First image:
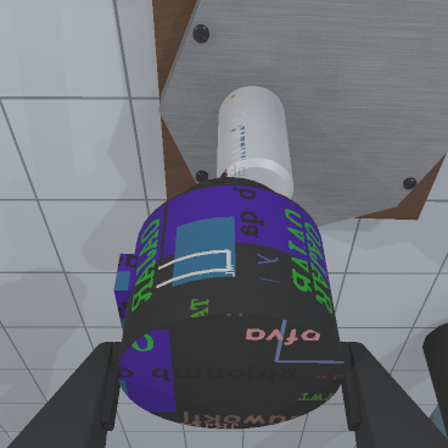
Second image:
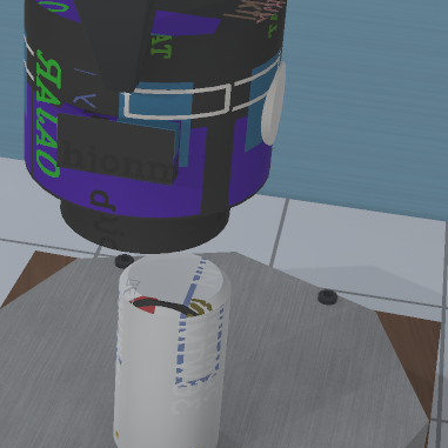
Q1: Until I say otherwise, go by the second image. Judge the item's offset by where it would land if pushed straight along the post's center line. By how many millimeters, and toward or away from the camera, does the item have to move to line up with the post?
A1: 7 mm away from the camera.

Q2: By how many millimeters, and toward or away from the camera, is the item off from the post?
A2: 7 mm toward the camera.

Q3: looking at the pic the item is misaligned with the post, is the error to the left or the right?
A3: to the left

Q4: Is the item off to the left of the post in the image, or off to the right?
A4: It's off to the left.

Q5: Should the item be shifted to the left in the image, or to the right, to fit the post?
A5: It should be shifted to the right.
